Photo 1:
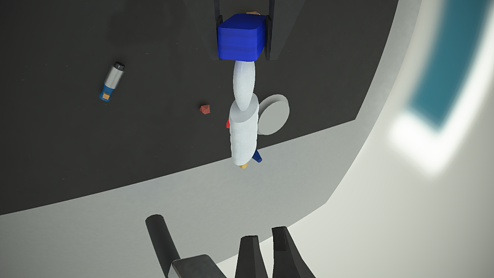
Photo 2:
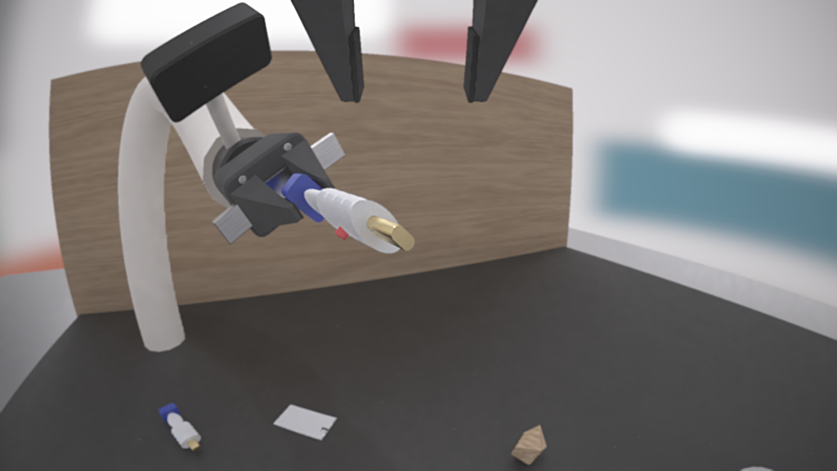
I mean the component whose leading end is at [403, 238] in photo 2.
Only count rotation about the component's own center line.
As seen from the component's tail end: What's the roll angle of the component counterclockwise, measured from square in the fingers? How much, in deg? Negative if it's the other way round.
-15.7
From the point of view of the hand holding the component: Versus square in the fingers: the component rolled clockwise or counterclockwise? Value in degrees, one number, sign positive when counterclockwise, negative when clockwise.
-15.7
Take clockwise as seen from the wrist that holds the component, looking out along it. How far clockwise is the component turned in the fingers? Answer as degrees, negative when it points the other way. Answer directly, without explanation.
15.7
